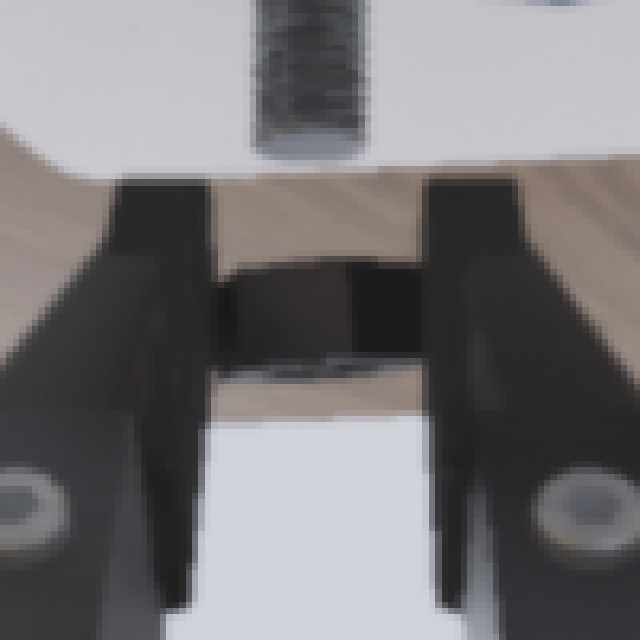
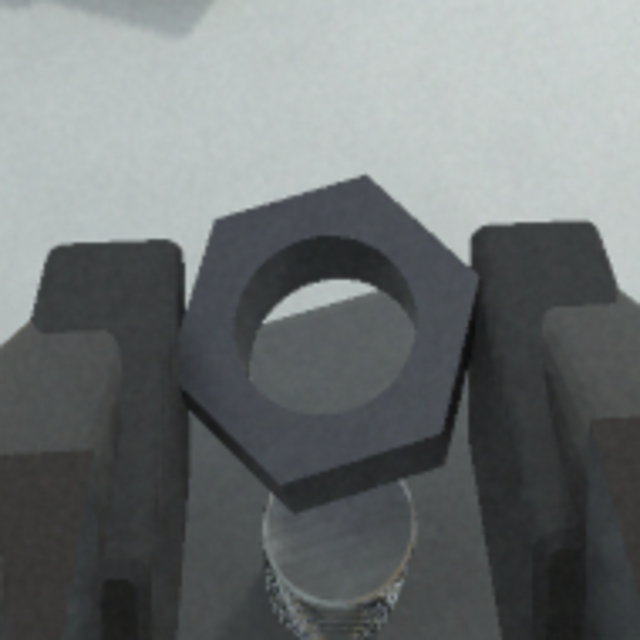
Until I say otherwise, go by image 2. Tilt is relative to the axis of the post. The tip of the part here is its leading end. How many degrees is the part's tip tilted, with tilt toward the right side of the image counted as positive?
5°
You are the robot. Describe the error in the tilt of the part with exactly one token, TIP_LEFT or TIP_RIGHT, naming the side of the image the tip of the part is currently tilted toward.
TIP_RIGHT
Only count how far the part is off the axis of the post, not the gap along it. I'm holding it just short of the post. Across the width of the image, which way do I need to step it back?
To the right.
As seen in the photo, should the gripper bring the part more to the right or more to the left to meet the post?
It should bring it more to the right.
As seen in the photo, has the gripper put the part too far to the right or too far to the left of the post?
It has put it too far to the left.
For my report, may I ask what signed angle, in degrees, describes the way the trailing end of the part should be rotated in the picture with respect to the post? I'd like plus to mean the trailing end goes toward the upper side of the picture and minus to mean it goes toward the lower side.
-3°
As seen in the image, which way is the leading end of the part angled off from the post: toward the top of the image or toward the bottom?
bottom
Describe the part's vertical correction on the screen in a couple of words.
Move it down
